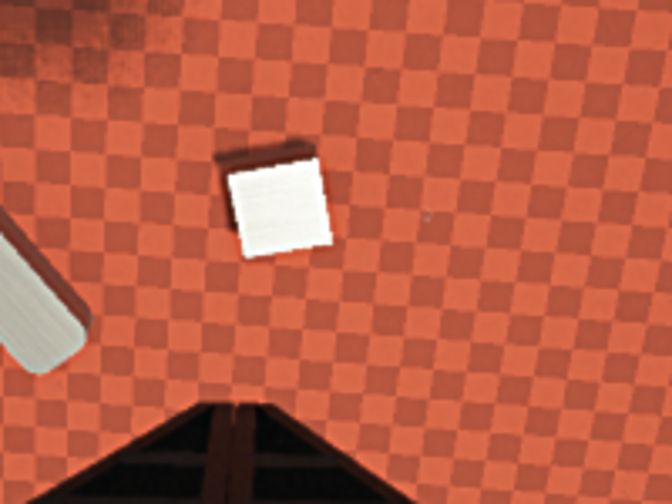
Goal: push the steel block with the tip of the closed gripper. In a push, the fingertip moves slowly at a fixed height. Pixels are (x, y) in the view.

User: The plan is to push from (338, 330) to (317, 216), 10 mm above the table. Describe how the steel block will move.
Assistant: It slides, and turns counterclockwise by about 30° (seen from above).
